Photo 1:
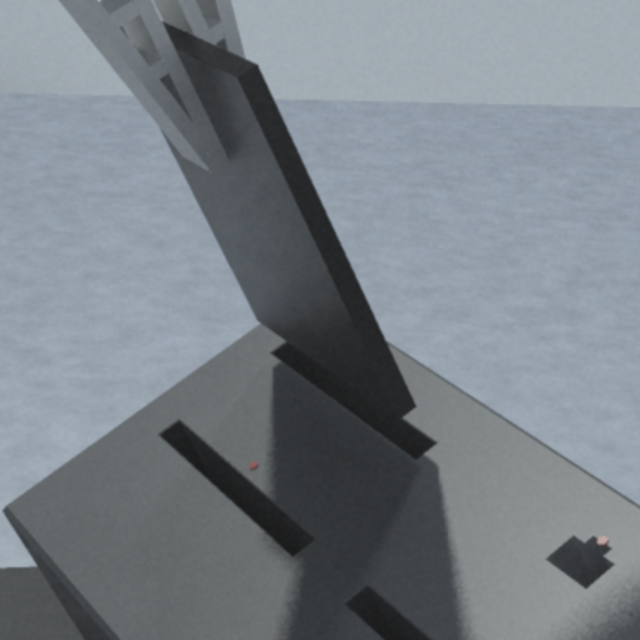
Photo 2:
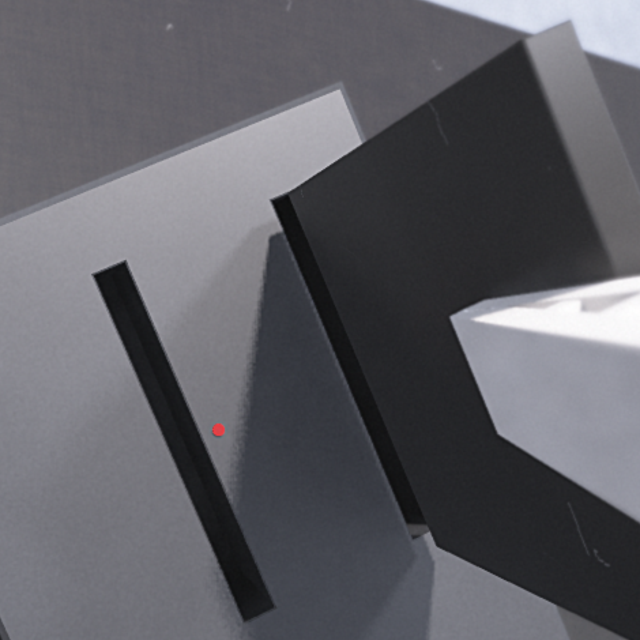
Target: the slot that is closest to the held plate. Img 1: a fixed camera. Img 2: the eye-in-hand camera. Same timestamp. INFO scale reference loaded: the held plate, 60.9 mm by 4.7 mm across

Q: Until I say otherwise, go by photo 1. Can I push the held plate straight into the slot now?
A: Yes. It's lined up and straight, so guide it straight in.

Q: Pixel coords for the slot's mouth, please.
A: (348, 395)

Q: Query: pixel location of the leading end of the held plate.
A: (332, 361)

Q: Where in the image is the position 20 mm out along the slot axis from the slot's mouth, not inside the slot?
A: (315, 326)

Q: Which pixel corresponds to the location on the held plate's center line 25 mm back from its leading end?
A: (288, 272)

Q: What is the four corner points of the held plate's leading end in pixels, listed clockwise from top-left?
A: (257, 321), (273, 309), (417, 407), (399, 421)

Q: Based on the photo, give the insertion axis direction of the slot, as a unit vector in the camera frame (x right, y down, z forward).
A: [0.33, 0.81, 0.48]

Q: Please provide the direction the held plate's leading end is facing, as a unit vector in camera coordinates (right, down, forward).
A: [0.33, 0.82, 0.47]

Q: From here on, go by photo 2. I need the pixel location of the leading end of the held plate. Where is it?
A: (375, 366)

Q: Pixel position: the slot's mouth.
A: (358, 366)

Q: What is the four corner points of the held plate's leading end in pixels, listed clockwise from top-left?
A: (287, 192), (314, 181), (461, 533), (435, 546)

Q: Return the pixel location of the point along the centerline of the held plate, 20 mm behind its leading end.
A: (418, 367)

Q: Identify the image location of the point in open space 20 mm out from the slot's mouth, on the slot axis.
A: (397, 368)

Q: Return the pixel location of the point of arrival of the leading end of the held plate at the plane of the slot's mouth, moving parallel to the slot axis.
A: (357, 364)

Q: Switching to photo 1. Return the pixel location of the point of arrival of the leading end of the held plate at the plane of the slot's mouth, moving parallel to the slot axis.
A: (348, 394)
